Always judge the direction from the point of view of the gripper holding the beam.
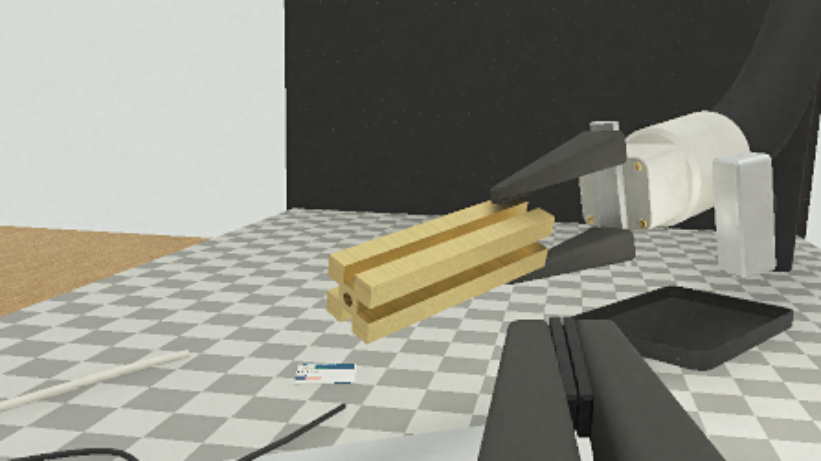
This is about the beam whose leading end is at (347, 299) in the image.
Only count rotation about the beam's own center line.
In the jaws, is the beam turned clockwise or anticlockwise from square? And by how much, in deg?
22.6° anticlockwise
